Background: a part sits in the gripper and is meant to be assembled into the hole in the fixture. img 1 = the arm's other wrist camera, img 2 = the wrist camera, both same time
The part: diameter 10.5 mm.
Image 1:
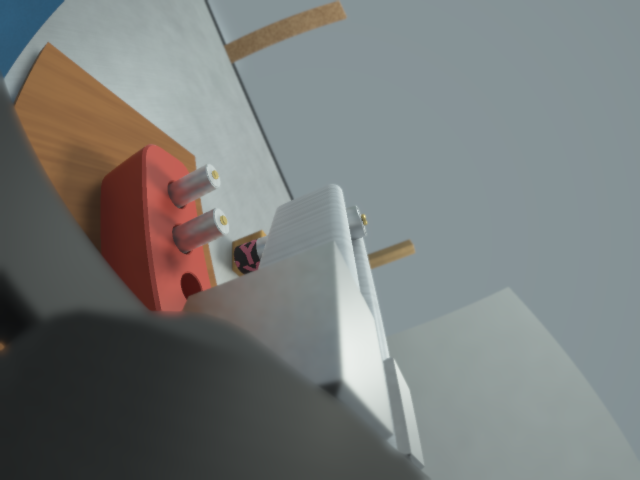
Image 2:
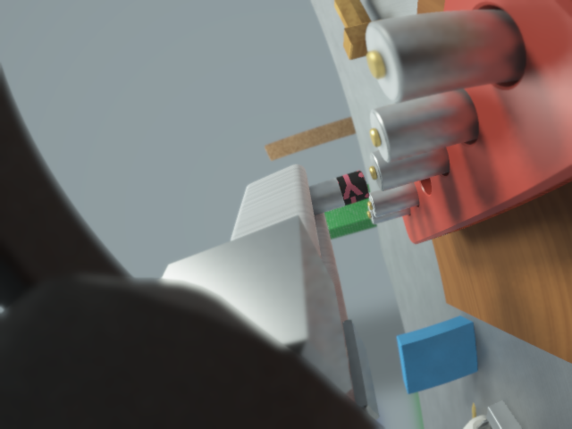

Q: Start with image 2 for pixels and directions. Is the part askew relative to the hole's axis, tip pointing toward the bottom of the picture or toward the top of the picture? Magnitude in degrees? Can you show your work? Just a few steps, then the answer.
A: Tip at (364, 183)
10 mm back along its center line: (338, 192)
If it were straight, that would be at (338, 191)
The difference has a component of 0.7 px toward the bottom of the picture
At about 2.83 px/mm, that's 0.7 / 2.83 = 0.2 mm
Its back end leans asin(0.2 / 10) = 1° that way, so its tip points toward the top of the picture
Answer: up, 1 deg
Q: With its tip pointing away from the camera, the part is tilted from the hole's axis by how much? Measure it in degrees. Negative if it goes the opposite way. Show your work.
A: If it were straight, the part would be seen about 85° from end-on
It's seen about 82° from end-on
Its back end leans 85 - 82 = 3° nearer to the camera, so its tip points further from the camera
Answer: 3
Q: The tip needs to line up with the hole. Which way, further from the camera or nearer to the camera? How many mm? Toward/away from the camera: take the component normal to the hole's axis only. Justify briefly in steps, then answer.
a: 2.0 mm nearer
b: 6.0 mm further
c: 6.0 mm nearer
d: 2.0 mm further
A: Image 2: tip at (364, 183), hole at (423, 177)
Image 1: tip at (241, 260), hole at (192, 288)
Let g be the gap along the axis, d the offset away from image 2's camera, and s the offset downward in image 2
s ≈ -3.6 mm
In image 2 it looks 20.6 mm out along the axis: 0.95 g + 0.31 d + 0.01 s = 20.6
In image 1 it looks -3.4 mm across the axis (down is positive): -0.87 d - 0.5 s = -3.4
Solving: g = 19.8 mm, d = 6.0 mm
Answer: c
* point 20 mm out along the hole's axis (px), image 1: (237, 271)
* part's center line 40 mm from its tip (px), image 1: (350, 224)
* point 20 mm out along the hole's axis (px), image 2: (368, 193)
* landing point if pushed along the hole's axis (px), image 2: (415, 169)
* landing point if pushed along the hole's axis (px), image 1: (197, 276)
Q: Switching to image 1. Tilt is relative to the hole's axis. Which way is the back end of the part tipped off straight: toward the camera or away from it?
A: The back end is tipped toward the camera.
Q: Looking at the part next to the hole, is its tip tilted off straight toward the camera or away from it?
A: Its tip is tilted off away from the camera.
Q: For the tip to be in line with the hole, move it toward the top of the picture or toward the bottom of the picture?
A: down
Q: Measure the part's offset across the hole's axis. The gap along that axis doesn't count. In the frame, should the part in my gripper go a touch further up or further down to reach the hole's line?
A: down
